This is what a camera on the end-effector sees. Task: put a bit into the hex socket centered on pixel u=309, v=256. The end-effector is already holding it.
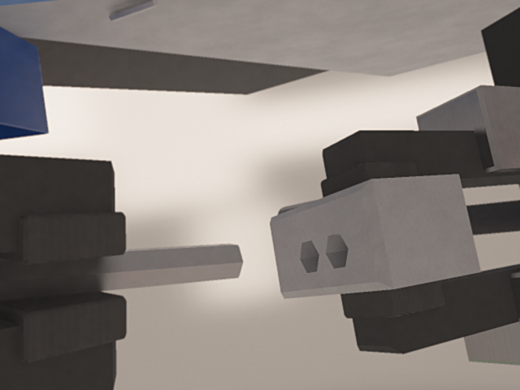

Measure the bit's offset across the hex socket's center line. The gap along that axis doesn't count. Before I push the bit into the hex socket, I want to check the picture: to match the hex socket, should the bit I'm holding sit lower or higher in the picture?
lower

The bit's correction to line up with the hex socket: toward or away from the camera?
Away

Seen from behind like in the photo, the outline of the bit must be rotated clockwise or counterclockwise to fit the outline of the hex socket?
counterclockwise

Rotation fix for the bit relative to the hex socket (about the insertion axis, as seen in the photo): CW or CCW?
CCW

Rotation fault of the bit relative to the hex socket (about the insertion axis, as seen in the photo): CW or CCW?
CW

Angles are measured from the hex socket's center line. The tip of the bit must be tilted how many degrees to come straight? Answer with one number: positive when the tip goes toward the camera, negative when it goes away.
+2°

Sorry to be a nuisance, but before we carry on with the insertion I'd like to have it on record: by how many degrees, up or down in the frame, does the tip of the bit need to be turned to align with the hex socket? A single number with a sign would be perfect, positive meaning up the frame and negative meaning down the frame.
+3°
